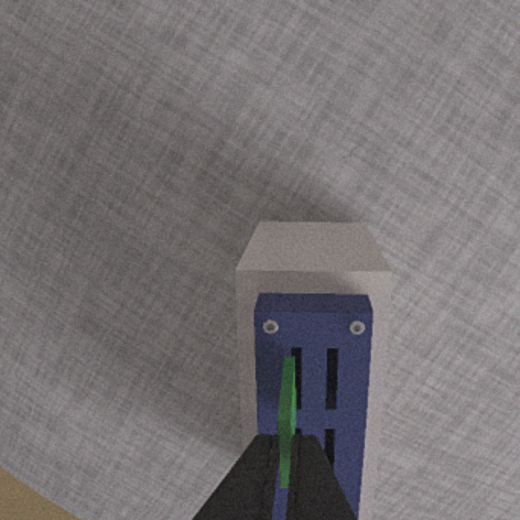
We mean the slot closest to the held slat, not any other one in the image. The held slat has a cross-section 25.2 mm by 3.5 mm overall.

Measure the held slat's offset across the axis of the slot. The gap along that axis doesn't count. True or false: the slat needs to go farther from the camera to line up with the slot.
False
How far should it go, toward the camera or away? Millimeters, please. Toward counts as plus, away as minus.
+2.6 mm
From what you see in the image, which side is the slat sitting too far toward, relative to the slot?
The left
